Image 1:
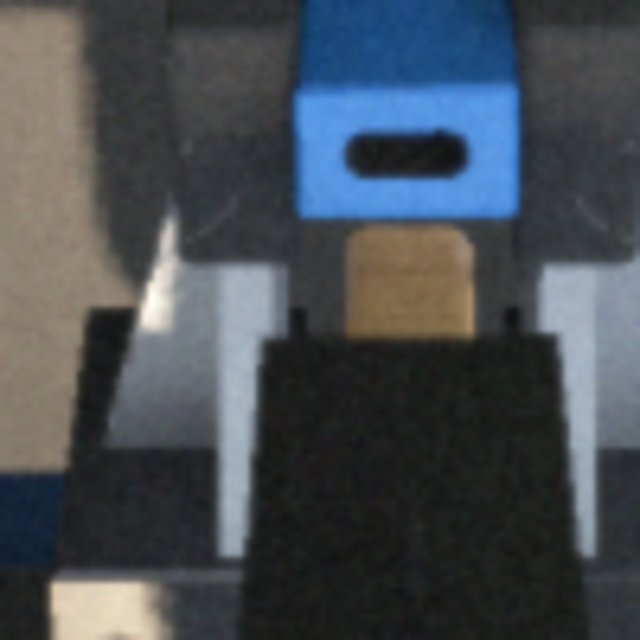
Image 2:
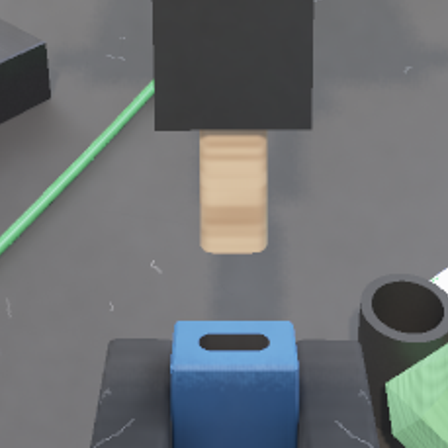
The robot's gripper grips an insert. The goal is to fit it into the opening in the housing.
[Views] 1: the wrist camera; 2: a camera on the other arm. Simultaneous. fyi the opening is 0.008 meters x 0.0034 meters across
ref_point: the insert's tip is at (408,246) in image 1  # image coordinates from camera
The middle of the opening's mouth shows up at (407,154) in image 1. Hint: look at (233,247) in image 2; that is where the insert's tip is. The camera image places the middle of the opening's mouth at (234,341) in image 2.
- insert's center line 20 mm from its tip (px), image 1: (410,433)
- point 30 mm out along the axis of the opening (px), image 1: (410,417)
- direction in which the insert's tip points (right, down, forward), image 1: [0.02, -0.36, 0.93]
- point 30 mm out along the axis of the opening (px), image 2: (232,85)
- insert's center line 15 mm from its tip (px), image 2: (233,116)
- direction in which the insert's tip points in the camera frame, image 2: [0.01, 0.98, 0.21]
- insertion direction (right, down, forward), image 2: [0.01, 0.98, 0.21]
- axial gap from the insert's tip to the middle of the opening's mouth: 1.2 cm
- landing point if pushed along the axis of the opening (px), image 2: (234,341)
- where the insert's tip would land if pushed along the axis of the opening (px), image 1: (407,154)

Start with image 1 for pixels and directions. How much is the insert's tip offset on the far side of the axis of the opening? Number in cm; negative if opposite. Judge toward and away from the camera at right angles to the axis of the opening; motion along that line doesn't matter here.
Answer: 0.0
